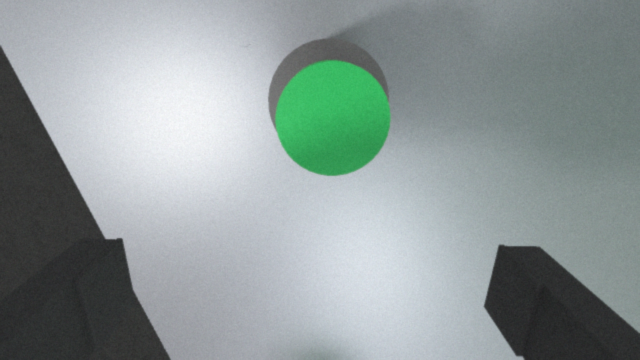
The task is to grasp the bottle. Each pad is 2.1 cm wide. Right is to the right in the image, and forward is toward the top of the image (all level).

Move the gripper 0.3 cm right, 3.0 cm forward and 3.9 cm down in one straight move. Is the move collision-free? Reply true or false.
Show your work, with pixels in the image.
Path of the gripper's tip: (311, 273) to (322, 134)
Height above the table: 10.8 cm to 7.0 cm
Nothing is in the way.
Answer: true

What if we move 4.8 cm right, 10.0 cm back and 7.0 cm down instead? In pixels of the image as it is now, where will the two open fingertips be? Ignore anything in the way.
(312, 342) and (484, 344)
